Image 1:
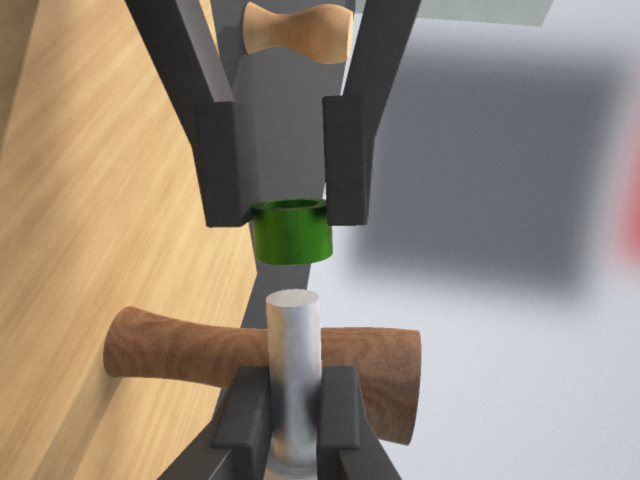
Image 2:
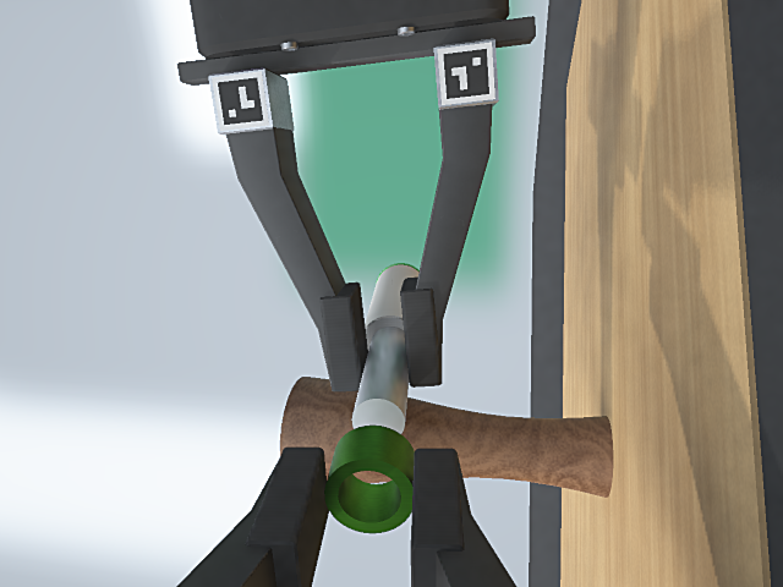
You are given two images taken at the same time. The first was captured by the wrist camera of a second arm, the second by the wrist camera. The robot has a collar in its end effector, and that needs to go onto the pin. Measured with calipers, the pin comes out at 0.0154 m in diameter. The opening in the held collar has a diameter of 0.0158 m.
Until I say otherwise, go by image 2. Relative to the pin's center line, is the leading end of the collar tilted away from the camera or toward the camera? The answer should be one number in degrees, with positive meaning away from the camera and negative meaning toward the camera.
1
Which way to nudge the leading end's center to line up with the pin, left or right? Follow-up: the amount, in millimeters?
0.8 mm left
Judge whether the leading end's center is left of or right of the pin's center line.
right
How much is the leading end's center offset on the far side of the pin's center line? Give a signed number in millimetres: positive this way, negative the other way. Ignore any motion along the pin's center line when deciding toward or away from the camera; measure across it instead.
4.5
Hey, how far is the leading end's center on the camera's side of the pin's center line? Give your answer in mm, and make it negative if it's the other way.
-4.5
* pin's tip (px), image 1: (292, 297)
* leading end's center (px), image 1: (294, 254)
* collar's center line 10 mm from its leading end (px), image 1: (292, 221)
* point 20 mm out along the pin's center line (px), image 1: (290, 229)
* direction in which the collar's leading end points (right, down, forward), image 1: [0.04, 0.97, 0.23]
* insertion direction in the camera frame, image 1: [0.03, 0.98, 0.22]
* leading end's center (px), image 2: (374, 460)
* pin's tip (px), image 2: (378, 421)
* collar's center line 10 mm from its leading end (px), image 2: (371, 484)
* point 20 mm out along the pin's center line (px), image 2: (370, 466)
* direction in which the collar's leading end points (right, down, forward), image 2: [0.06, -0.34, 0.94]
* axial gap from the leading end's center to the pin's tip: 11.5 mm
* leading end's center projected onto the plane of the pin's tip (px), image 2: (378, 435)
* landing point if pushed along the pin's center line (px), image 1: (295, 292)
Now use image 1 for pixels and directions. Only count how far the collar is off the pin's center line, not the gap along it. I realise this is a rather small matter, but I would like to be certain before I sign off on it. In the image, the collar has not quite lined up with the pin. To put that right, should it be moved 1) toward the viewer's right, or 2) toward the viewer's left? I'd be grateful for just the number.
2
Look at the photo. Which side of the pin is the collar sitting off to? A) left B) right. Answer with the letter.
B
